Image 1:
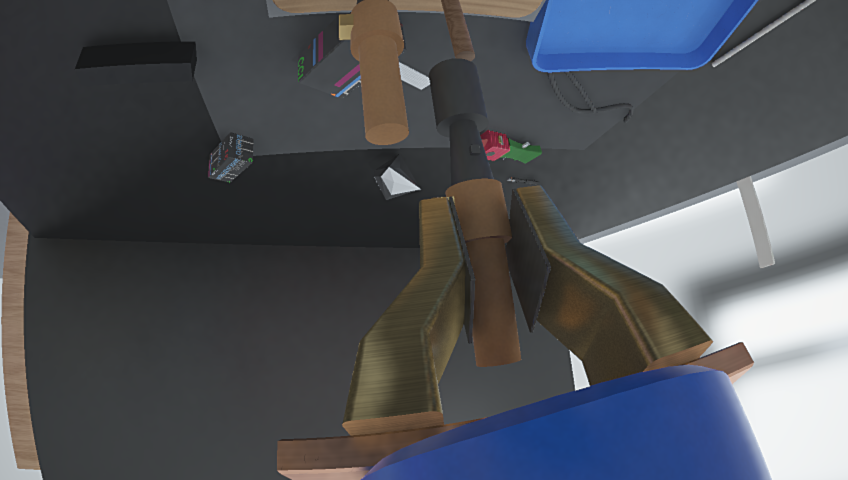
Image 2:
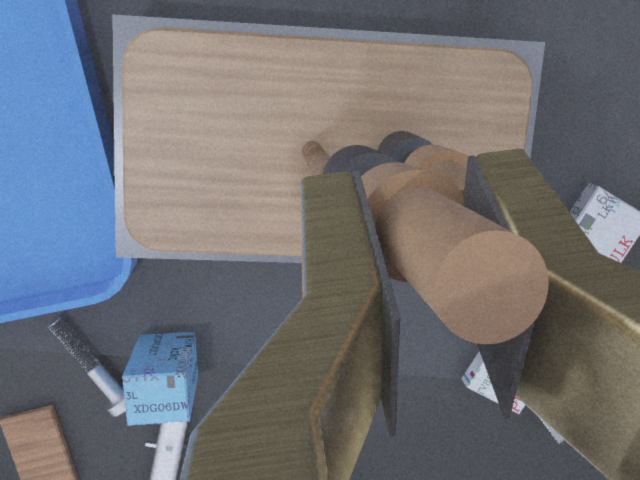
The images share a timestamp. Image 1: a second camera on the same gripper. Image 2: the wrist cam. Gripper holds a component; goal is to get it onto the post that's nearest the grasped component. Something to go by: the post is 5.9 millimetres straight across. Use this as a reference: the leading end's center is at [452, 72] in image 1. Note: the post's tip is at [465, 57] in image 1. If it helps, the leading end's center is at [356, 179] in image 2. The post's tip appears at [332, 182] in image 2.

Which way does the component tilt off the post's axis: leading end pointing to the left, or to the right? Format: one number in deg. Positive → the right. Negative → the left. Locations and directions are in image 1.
2
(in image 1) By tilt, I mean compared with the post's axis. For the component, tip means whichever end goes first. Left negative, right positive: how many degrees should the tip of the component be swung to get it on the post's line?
-2°
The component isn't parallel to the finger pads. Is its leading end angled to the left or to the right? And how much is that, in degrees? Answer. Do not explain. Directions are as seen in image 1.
1° right
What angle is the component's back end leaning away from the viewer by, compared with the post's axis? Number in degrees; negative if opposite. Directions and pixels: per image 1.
2
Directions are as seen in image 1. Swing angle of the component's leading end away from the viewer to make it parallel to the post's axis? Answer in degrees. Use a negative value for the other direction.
2
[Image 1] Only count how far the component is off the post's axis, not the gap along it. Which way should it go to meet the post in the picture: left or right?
Right
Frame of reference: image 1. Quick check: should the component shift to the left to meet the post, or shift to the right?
It should shift to the right.
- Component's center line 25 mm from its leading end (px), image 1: [466, 148]
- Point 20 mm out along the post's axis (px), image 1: [478, 112]
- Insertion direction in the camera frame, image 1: [-0.15, -0.96, 0.24]
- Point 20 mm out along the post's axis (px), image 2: [343, 200]
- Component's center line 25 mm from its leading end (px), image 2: [379, 198]
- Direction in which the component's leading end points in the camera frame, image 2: [-0.11, -0.21, 0.97]
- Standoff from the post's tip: 4.9 mm
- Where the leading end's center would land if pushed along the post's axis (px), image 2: [353, 176]
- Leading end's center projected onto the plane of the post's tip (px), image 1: [449, 59]
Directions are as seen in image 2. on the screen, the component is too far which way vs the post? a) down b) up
b
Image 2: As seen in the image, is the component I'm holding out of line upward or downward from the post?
upward
